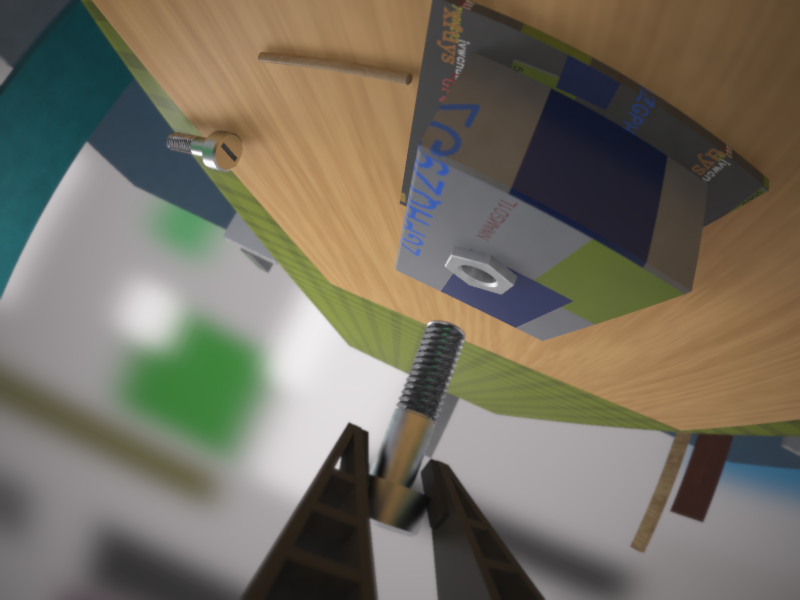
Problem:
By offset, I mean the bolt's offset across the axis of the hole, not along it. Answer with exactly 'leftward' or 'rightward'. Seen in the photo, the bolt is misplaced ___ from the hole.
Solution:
leftward
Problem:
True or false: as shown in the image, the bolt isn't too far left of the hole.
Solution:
False
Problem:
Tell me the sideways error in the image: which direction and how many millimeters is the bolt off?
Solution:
Left, 1.9 mm
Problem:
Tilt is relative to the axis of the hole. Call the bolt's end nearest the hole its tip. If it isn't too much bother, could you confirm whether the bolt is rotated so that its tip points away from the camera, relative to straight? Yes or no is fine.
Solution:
Yes
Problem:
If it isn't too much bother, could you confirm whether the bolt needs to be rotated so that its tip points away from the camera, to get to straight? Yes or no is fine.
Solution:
No
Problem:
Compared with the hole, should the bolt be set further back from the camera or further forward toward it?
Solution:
Further back
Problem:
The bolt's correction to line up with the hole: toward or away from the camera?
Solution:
Away
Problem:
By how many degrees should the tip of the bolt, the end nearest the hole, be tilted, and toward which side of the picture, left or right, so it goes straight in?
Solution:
5° to the right
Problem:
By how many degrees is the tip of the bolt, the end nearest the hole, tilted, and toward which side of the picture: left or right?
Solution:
5° to the left
